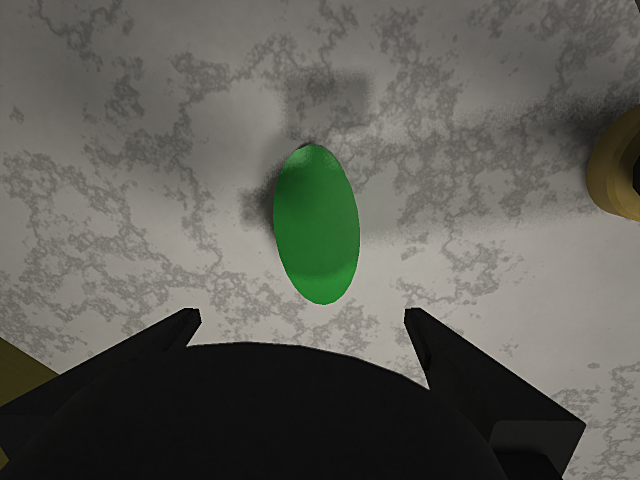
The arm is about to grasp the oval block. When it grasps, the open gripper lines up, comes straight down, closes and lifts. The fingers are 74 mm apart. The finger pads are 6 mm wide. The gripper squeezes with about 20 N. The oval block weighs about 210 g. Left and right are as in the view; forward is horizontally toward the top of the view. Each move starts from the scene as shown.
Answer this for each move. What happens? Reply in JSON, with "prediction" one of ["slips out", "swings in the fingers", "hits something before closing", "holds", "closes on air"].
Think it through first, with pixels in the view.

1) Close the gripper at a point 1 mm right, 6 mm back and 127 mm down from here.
Open fingertips: [271, 224] and [363, 223]
Their height above the table: 16 mm
Way in: clear.
The fingers overlap it by 27 mm from their tips.
Width at the pads: 60 mm
Once gripped, the pads press on it head-on.
Weight: about 210 g
Center of mass: [318, 224], 1 mm horizontally from the middle of where it's gripped
The pads can hold that.
Answer: {"prediction": "holds"}

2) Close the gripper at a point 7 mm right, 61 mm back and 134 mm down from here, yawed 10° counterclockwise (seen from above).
Open fingertips: [284, 287] and [364, 273]
Their height above the table: 8 mm
Way in: clear.
The fingers overlap it by 34 mm from their tips.
They meet a corner or a slope.
That's too steep for friction to hold.
Answer: {"prediction": "slips out"}

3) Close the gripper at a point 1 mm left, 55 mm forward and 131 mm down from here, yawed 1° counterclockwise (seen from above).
Open fingertips: [264, 145] and [364, 140]
Their height above the table: 12 mm
Way in: clear.
The fingers overlap it by 31 mm from their tips.
They meet a corner or a slope.
That's too steep for friction to hold.
Answer: {"prediction": "slips out"}

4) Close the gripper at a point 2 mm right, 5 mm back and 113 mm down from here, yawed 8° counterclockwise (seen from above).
Open fingertips: [268, 235] and [366, 221]
Their height above the table: 30 mm
Way in: clear.
The fingers overlap it by 13 mm from their tips.
Width at the pads: 59 mm
Once gripped, the pads press on it head-on.
Weight: about 210 g
Center of mass: [318, 224], 2 mm horizontally from the middle of where it's gripped
The pads can hold that.
Answer: {"prediction": "holds"}

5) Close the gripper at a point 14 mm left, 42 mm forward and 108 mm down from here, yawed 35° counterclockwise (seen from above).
Open fingertips: [251, 195] and [338, 129]
Their height above the table: 35 mm
Way in: clear.
The fingers overlap it by 8 mm from their tips.
They meet a corner or a slope.
That's too steep for friction to hold.
Answer: {"prediction": "slips out"}

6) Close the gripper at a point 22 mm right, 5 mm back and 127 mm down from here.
Open fingertips: [297, 223] and [389, 222]
Their height above the table: 15 mm
Way in: a finger hits the oval block at [292, 231].
Answer: {"prediction": "hits something before closing"}
